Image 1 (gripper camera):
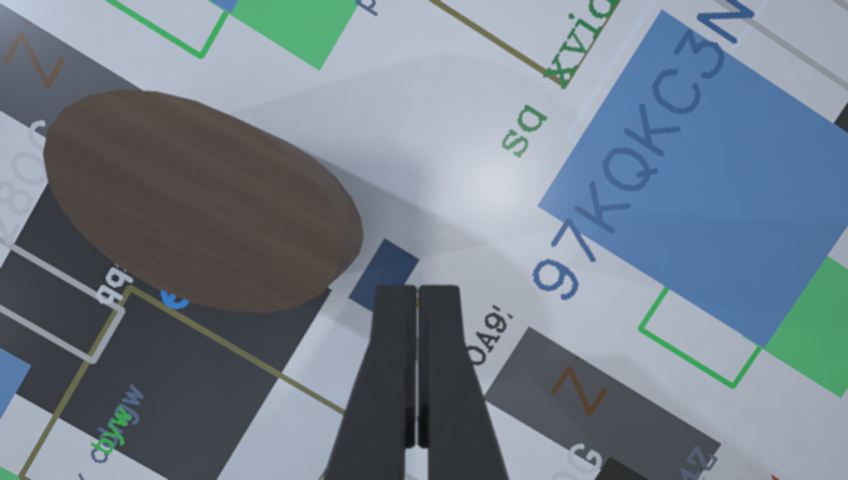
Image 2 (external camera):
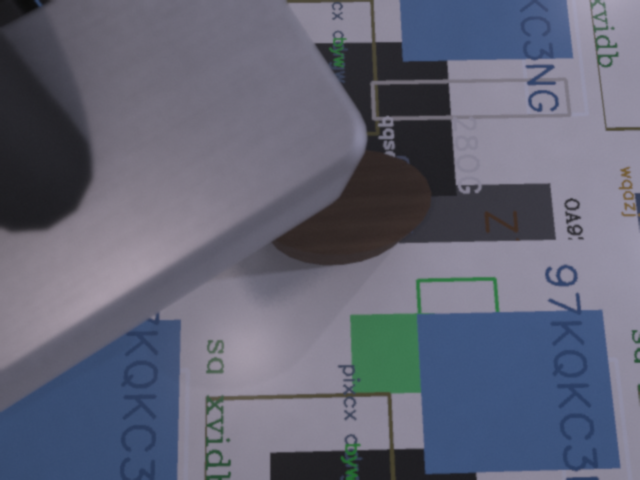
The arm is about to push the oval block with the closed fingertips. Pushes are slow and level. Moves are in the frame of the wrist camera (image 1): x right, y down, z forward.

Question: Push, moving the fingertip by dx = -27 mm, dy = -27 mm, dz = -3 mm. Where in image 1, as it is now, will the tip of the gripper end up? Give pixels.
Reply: [306, 196]

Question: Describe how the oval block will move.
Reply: It slides, and turns counterclockwise by about 15° (seen from above).

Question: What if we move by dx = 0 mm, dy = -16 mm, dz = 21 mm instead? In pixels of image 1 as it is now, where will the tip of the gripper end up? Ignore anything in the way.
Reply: [418, 241]
